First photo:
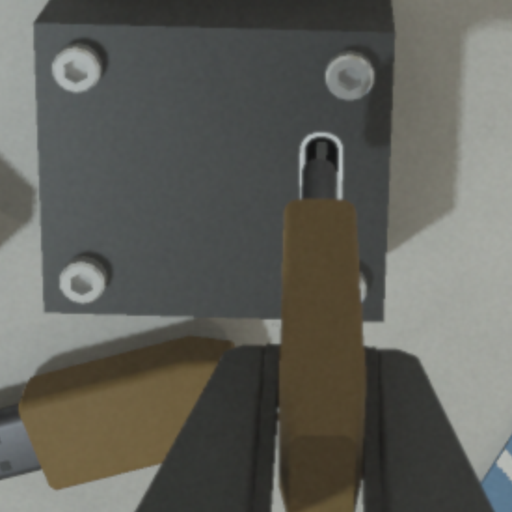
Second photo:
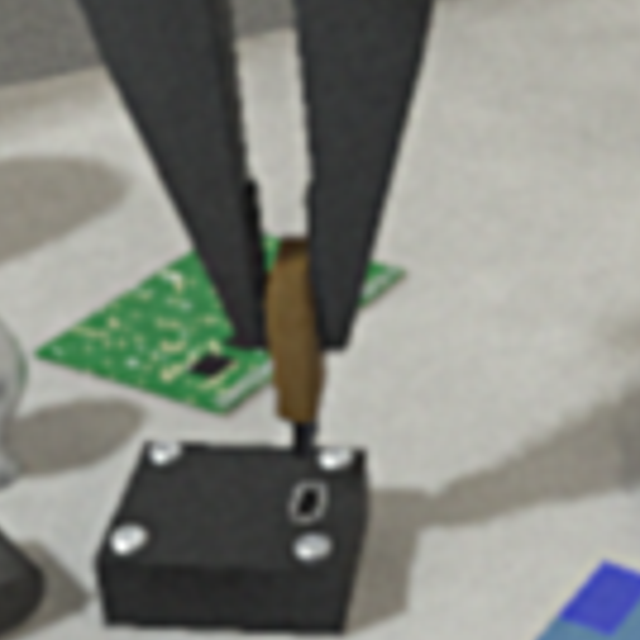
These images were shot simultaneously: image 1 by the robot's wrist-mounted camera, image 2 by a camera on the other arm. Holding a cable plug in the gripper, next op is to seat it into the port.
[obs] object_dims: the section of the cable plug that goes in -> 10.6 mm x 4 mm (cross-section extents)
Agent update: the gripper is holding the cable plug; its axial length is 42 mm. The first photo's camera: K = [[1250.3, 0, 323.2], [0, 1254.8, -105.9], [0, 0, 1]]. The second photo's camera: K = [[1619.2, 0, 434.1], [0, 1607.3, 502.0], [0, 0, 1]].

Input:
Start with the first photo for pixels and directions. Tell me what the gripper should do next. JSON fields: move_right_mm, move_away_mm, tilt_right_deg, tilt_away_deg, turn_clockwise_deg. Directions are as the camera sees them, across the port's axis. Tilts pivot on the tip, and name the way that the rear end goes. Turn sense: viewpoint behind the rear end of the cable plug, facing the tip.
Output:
{"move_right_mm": 0.3, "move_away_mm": 3.2, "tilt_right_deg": -2, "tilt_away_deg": -7, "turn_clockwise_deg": 0}
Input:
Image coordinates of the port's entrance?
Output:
x=320, y=175
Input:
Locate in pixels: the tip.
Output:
x=318, y=196
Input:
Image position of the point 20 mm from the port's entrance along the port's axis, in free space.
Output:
x=318, y=259
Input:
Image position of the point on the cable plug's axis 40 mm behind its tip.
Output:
x=321, y=465
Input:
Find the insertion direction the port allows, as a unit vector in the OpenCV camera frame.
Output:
[0.01, -0.25, 0.97]
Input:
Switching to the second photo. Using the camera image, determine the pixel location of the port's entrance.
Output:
x=308, y=502
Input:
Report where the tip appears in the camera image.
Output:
x=306, y=442
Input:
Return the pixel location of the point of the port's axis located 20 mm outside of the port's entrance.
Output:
x=301, y=412
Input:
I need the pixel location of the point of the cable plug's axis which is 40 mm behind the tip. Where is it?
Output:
x=293, y=264
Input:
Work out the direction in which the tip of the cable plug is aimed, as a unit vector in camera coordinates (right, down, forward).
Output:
[0.00, 0.74, 0.68]
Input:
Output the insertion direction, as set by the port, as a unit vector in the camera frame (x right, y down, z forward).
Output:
[0.02, 0.82, 0.58]
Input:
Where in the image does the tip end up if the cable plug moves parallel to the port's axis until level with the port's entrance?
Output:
x=309, y=492
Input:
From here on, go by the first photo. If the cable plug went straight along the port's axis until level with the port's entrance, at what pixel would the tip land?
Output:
x=319, y=152
